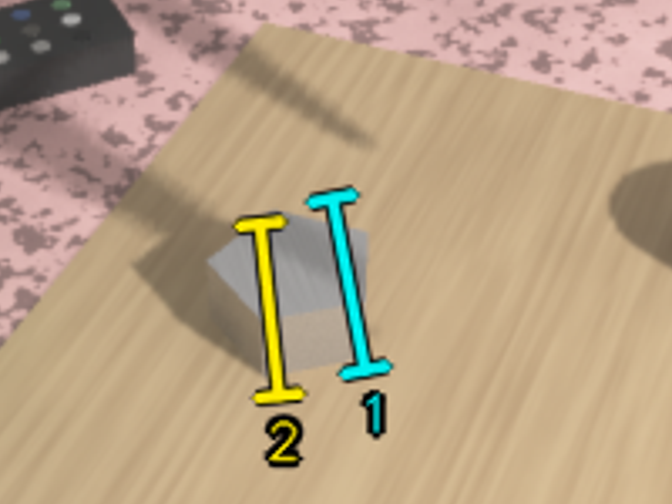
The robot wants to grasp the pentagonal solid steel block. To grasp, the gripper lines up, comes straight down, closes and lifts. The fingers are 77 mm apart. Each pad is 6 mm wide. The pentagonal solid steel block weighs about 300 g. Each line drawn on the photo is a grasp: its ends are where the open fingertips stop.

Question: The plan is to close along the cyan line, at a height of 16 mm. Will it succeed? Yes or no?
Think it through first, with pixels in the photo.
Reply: Open fingertips: (332, 198) and (365, 370)
Way in: clear.
The fingers overlap it by 7 mm from their tips.
Width at the pads: 37 mm
Once gripped, the pads press on it about 20° from head-on.
Weight: about 300 g
Center of mass: (295, 292), 16 mm horizontally from the middle of where it's gripped
The pads can hold that.
Answer: Yes
